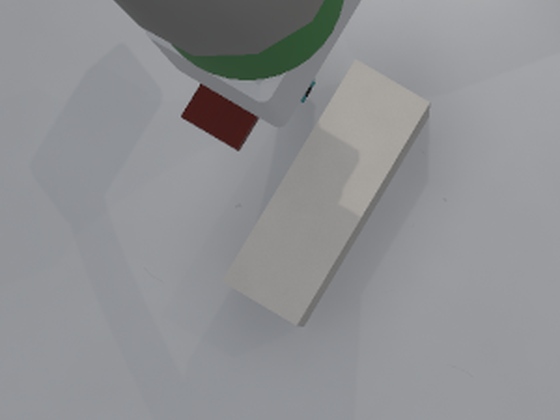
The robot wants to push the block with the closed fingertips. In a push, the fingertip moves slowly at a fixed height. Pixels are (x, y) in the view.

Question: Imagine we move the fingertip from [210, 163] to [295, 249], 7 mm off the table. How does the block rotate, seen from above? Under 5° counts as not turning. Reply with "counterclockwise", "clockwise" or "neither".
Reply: counterclockwise
